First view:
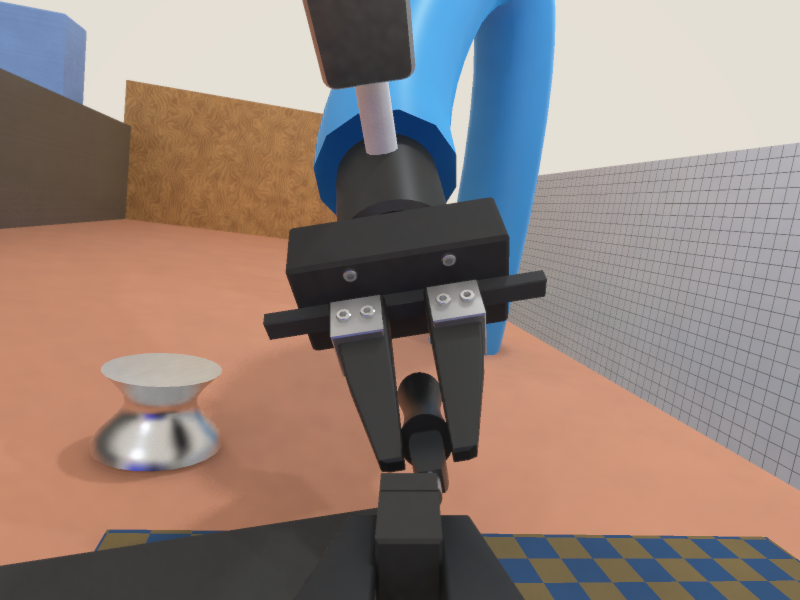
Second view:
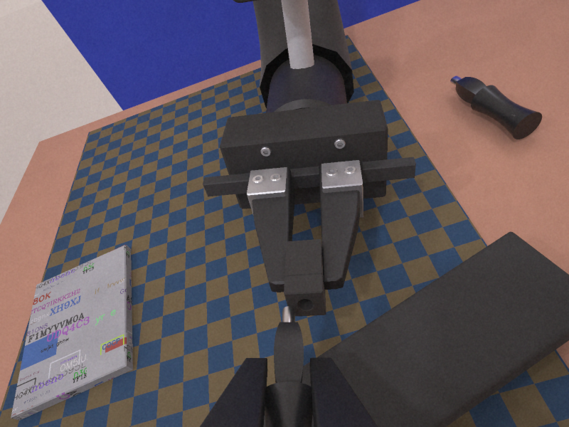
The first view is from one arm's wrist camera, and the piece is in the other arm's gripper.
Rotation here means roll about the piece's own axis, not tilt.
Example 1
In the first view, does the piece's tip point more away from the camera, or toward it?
toward

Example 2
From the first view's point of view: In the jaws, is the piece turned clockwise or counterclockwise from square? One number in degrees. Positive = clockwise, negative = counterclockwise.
0
